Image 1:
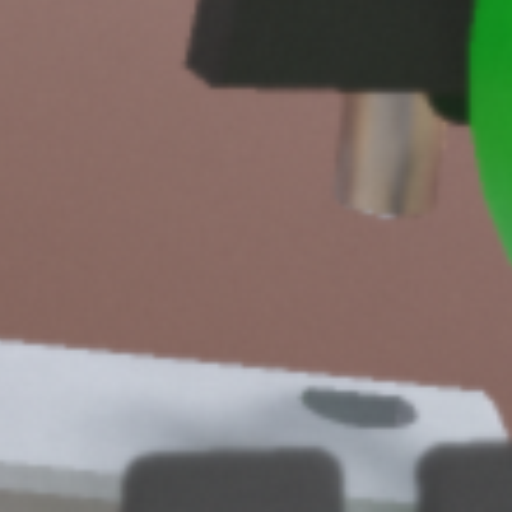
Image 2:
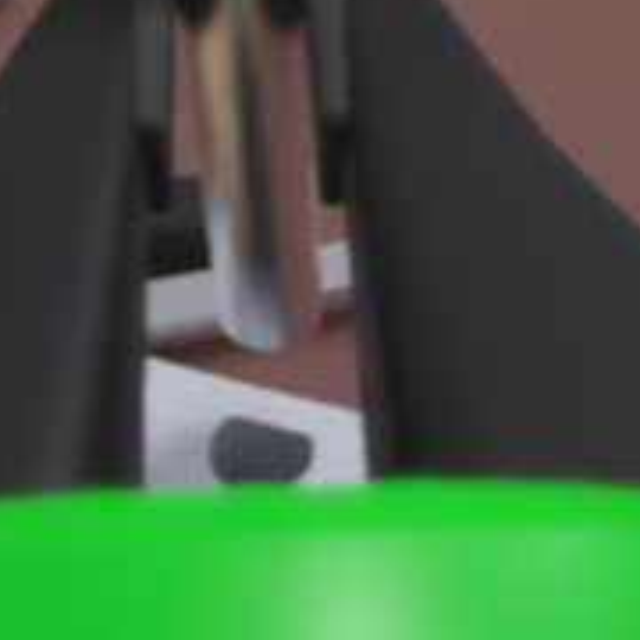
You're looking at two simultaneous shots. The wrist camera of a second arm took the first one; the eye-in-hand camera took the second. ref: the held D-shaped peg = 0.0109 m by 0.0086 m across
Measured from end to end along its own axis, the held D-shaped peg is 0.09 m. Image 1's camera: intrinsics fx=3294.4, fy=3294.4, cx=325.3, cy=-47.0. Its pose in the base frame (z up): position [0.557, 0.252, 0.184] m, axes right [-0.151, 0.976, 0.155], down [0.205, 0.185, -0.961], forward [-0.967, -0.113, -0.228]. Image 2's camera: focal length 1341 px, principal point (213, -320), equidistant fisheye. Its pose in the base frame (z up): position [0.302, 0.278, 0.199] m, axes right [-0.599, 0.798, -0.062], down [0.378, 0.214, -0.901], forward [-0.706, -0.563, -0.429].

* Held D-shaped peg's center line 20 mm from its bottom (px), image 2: (258, 181)
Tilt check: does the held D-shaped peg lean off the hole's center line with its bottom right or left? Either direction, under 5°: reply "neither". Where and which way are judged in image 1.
neither
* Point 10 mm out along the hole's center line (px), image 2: (257, 404)
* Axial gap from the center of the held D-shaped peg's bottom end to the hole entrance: 20.5 mm
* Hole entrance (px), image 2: (260, 450)
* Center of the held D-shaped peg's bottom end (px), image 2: (271, 311)
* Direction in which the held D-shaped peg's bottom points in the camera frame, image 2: [0.09, 0.92, 0.39]
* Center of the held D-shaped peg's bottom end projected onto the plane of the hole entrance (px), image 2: (276, 414)
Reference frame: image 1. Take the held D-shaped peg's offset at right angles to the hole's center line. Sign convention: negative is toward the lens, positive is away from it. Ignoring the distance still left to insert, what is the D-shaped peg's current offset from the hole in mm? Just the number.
5.3
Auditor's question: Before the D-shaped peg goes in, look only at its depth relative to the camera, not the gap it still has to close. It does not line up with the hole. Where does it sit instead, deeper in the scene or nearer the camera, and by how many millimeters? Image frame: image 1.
Deeper in the scene, 5.3 mm
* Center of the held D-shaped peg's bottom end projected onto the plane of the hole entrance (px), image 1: (352, 385)
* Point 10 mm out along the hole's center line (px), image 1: (374, 314)
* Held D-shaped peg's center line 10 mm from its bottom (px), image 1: (394, 108)
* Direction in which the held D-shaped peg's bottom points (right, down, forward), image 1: [-0.11, 0.97, 0.20]
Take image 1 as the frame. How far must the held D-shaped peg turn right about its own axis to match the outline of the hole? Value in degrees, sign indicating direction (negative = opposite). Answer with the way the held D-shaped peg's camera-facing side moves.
-22
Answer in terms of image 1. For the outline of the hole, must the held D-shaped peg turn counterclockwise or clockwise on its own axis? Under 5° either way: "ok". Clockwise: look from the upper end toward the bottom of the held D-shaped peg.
Clockwise
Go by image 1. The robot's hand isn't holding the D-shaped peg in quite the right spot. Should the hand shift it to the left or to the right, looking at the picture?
It should shift it to the right.
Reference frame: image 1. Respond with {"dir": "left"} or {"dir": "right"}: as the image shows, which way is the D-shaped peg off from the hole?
{"dir": "left"}
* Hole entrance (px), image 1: (359, 405)
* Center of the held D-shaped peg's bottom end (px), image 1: (383, 201)
